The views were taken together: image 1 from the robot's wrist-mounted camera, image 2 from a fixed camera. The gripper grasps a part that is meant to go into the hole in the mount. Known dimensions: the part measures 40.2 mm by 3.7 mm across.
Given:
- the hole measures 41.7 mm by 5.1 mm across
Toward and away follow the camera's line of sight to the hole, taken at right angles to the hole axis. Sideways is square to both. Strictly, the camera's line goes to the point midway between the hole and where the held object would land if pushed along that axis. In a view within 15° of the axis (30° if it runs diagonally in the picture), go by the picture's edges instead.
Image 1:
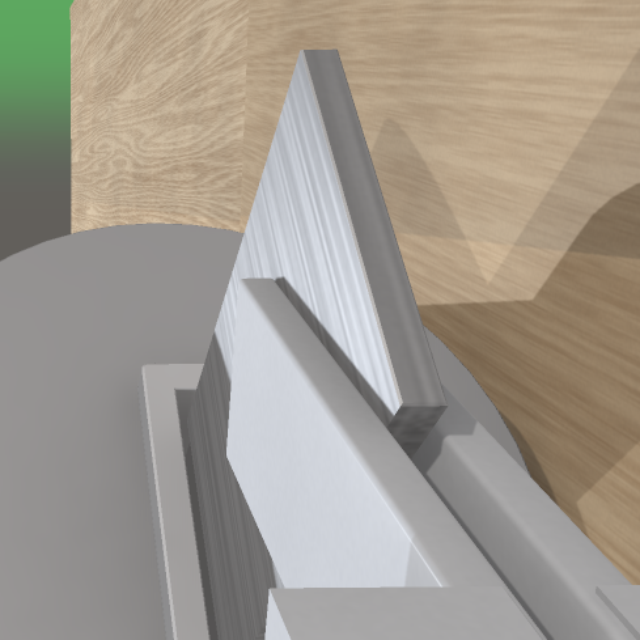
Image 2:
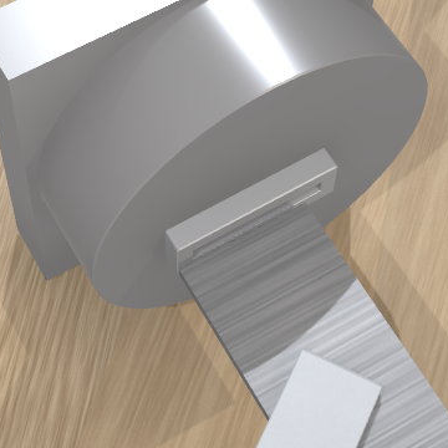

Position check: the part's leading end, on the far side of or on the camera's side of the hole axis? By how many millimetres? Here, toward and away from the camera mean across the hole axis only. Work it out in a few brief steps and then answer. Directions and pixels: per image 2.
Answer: Image 2: leading end at [242, 237], hole at [258, 220]
Image 1: leading end at [217, 543], hole at [209, 508]
Let g be the gap along the axis, d the offset away from image 2's camera, and s the offset to the right in image 2
s ≈ -6.3 mm
In image 2 it looks 1.6 mm out along the axis: 0.93 g + 0.36 d = 1.6
In image 1 it looks 2.8 mm across the axis (right is positive): 0.73 d - 0.68 s = 2.8
Solving: g = 2.5 mm, d = -2.0 mm
Answer: camera's side, 2.0 mm
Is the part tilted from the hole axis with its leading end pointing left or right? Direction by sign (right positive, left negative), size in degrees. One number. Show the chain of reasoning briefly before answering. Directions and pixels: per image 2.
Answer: Leading end at [242, 237]
50 mm back along its center line: [342, 393]
If it were straight, that would be at [344, 392]
The difference has a component of 1.7 px left
At about 3.9 px/mm, that's 1.7 / 3.9 = 0.4 mm
Its rear end leans asin(0.4 / 50) = 0° that way
Answer: 0
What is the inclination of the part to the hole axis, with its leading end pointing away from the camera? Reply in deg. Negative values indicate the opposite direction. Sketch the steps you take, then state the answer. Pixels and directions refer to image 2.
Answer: If it were straight, the part would be seen about 69° from end-on
It's seen about 69° from end-on
Its rear end leans 69 - 69 = 0°
Answer: 0
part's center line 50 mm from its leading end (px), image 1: [295, 364]
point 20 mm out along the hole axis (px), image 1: [233, 446]
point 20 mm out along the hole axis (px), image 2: [297, 278]
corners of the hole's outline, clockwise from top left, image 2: [193, 250], [322, 182], [320, 190], [193, 258]
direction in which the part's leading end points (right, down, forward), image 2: [-0.49, -0.71, 0.51]
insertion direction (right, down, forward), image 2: [-0.50, -0.71, 0.50]
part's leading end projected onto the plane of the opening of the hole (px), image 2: [237, 230]
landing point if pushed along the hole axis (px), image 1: [214, 550]
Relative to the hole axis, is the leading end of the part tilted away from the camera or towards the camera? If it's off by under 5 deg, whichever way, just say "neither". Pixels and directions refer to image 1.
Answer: neither
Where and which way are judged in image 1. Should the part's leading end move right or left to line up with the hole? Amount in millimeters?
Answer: left, 2.9 mm
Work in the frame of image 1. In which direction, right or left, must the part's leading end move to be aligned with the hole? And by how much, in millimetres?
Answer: left, 2.9 mm
